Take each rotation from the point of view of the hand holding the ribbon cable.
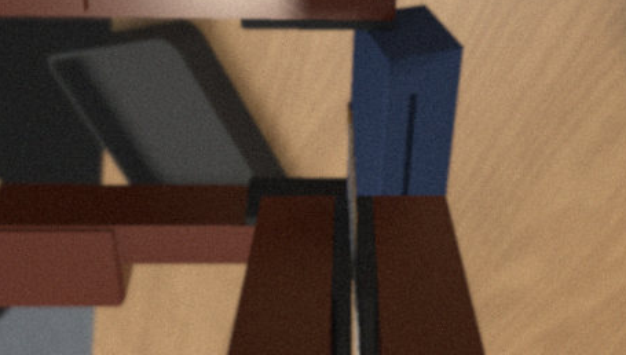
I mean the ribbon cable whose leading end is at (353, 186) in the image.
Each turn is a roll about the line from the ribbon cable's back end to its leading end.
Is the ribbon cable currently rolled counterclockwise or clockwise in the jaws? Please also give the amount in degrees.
counterclockwise, 2.0°
